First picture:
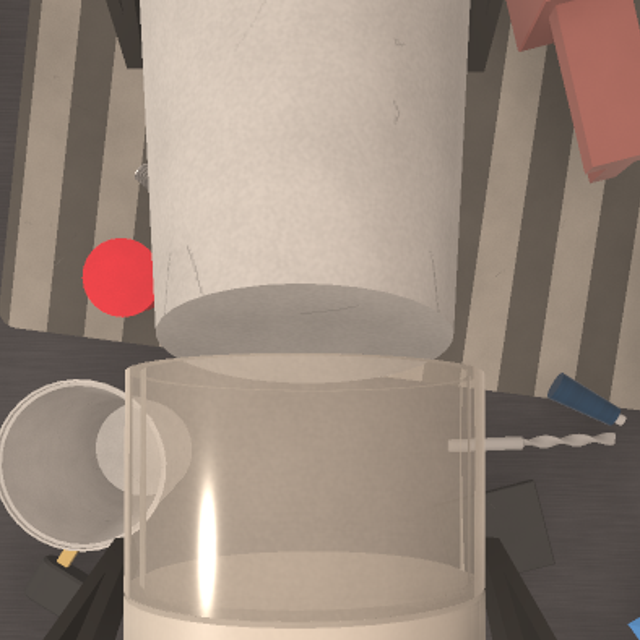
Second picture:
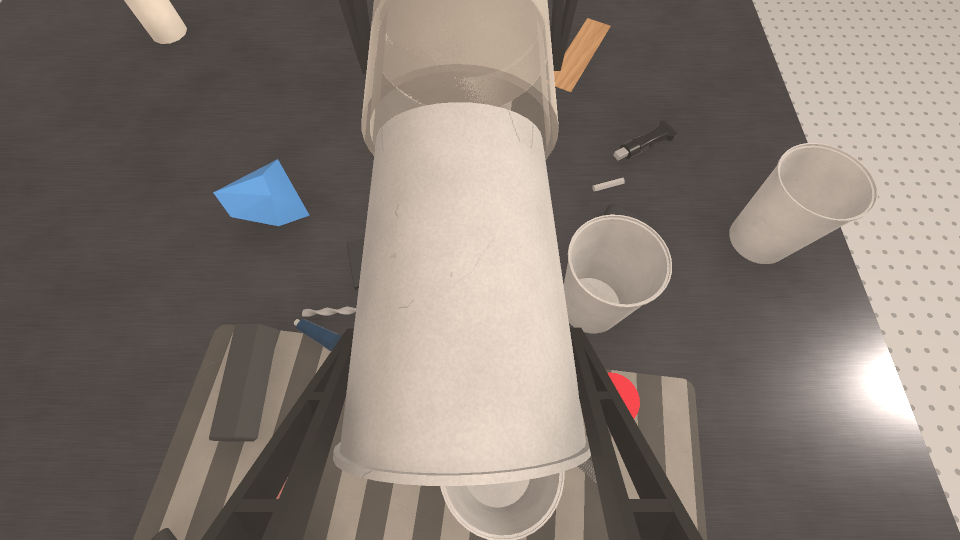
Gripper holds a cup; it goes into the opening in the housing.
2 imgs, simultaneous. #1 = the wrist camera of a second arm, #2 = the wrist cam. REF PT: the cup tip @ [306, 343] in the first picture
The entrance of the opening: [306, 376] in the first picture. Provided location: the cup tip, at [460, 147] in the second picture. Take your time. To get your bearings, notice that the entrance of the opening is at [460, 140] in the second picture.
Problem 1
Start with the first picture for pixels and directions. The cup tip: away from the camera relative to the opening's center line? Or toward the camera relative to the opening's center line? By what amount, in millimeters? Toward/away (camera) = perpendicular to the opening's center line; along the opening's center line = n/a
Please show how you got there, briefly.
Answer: The first picture: leading end at [306, 343], opening at [306, 376]
The second picture: leading end at [460, 147], opening at [460, 140]
Let g be the gap along the axis, d the offset away from the first picture's camera, and s the offset to the right in the first picture
s ≈ -0.1 mm
In the first picture it looks 5.9 mm out along the axis: 0.99 g - 0.1 d = 5.9
In the second picture it looks 2.1 mm out along the axis: 0.8 g + 0.6 d + 0.06 s = 2.1
Solving: g = 5.6 mm, d = -3.9 mm
Final answer: Toward, 3.9 mm

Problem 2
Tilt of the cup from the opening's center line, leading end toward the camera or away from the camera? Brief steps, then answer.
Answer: Leading end at [306, 343]
50 mm back along its center line: [306, 93]
If it were straight, that would be at [306, 63]
The difference has a component of 25.8 px away from the camera
At about 2.84 px/mm, that's 25.8 / 2.84 = 9.1 mm
Its back end leans asin(9.1 / 50) = 10° that way, so its leading end points toward the camera
Final answer: Toward
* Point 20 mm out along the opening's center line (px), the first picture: [307, 267]
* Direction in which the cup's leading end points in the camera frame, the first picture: [0.01, 0.98, -0.20]
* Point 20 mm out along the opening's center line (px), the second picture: [460, 193]
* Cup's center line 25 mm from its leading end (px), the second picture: [461, 223]
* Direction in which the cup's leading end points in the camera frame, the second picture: [-0.02, -0.98, 0.17]
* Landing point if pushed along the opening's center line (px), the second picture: [460, 132]
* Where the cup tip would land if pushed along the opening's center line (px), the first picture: [306, 374]
